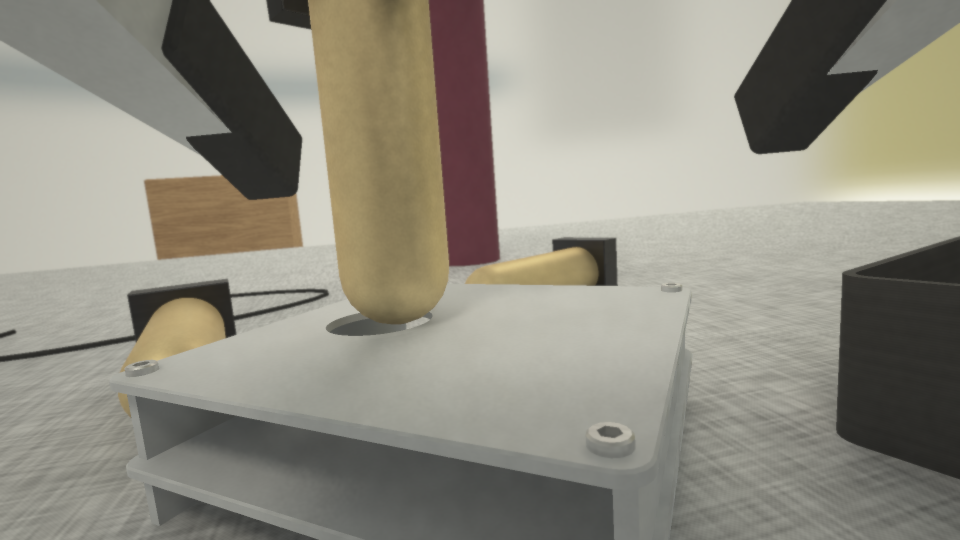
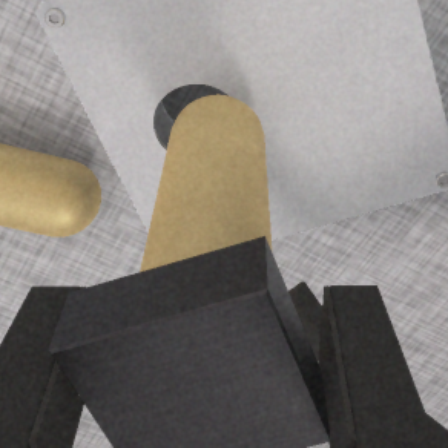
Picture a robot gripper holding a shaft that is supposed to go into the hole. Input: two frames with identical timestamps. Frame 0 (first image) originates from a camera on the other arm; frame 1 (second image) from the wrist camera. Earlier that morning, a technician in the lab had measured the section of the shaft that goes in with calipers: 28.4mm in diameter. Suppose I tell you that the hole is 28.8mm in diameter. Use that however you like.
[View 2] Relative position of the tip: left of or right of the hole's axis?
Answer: right
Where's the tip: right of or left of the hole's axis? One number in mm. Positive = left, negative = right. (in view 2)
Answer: -7
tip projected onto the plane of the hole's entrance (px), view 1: [400, 322]
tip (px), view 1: [400, 321]
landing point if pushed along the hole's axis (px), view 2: [219, 119]
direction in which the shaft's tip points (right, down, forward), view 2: [-0.03, -0.41, 0.91]
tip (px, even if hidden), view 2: [219, 120]
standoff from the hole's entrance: 0 mm
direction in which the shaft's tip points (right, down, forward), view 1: [0.07, 0.99, 0.15]
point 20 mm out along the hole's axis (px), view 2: [193, 157]
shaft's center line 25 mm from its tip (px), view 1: [391, 228]
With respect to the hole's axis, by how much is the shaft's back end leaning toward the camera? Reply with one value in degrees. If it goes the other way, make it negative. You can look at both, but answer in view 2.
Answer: 0.2
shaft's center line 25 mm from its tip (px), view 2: [216, 161]
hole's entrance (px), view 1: [380, 320]
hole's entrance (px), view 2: [198, 124]
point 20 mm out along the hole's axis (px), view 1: [372, 248]
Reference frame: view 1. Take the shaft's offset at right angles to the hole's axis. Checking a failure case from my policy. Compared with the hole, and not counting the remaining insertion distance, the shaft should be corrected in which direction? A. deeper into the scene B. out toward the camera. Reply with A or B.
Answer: A
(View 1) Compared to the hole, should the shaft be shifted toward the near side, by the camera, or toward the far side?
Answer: Toward the far side, 5 mm.
